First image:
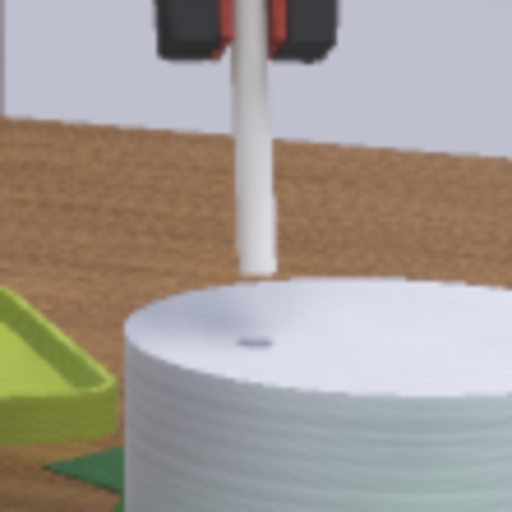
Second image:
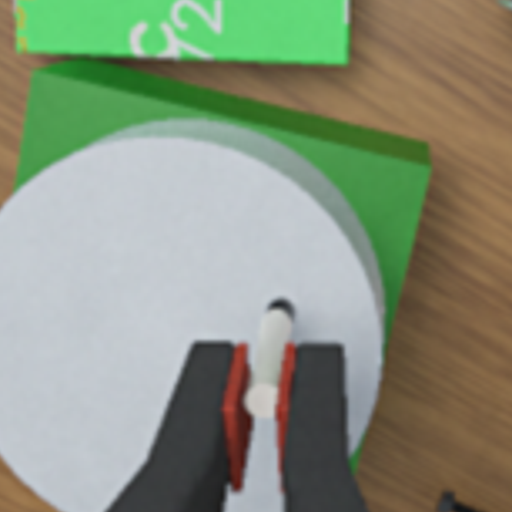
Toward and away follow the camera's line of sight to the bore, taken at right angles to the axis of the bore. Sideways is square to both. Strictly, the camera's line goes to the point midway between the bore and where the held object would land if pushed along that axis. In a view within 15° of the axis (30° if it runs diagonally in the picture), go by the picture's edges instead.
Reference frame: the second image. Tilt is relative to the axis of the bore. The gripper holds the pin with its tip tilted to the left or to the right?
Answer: The tip is tilted to the left.
